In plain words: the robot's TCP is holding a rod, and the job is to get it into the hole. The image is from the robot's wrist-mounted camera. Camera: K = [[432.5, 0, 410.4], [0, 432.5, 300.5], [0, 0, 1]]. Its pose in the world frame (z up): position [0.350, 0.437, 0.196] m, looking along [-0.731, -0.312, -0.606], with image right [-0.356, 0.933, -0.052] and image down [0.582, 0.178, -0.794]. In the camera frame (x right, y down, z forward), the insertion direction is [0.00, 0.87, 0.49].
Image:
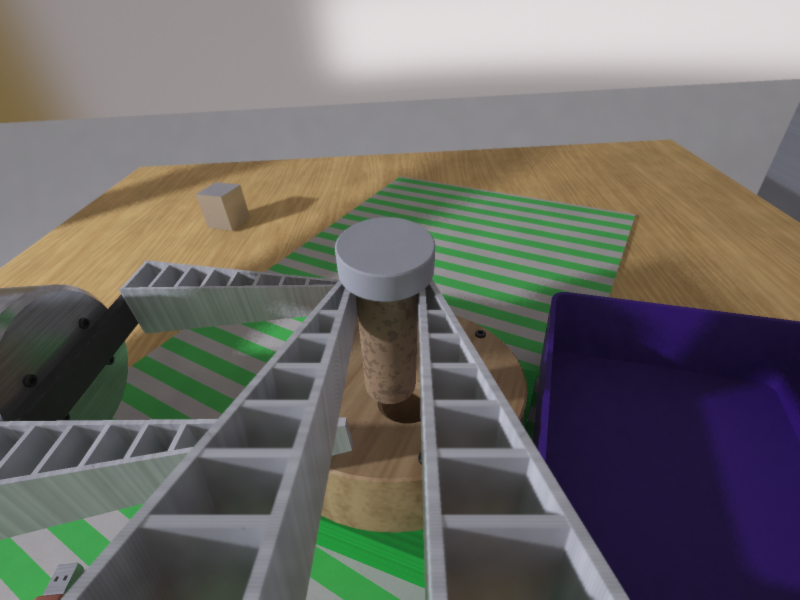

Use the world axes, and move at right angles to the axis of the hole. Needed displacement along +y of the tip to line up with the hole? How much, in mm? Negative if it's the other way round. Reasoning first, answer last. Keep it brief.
Move right ≈ 7.2 mm, along [-0.39, 0.92, -0.06]
Move farther from the camera ≈ 5.3 mm, along [-0.91, -0.39, -0.13]
y: 7.2 × 0.92 + 5.3 × -0.39 = 4.6 mm
Answer: 4.6
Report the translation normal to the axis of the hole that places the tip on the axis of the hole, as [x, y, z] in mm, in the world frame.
[-7.6, 4.6, -1.1]
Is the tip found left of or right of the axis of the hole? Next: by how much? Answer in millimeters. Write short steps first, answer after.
Tip at (390, 384), hole at (407, 400)
Gap along the axis ≈ 13.8 mm
Pushed straight in, it lands at (391, 409)
Its miss has a component of 16.8 px left
Scale that way ≈ 2.32 px/mm
Offset = 16.8 / 2.32 = 7.2 mm
Answer: Left, 7.2 mm
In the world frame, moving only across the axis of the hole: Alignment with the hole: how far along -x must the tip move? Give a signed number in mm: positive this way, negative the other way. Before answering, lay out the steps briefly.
Move right ≈ 7.2 mm, along [-0.39, 0.92, -0.06]
Move farther from the camera ≈ 5.3 mm, along [-0.91, -0.39, -0.13]
x: 7.2 × -0.39 + 5.3 × -0.91 = -7.6 mm
Answer: 7.6
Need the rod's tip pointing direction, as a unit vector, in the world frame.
[-0.07, -0.09, -0.99]
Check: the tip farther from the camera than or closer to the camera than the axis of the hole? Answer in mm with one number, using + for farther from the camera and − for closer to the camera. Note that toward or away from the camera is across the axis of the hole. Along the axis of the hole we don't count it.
-5.3
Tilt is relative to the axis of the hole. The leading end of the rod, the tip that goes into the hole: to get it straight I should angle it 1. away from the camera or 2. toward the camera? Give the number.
2
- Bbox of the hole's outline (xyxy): [381, 383, 433, 420]
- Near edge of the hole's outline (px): (408, 420)
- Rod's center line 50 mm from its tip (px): (387, 294)
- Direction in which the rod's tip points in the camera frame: [-0.01, 0.73, 0.68]
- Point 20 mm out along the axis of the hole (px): (407, 364)
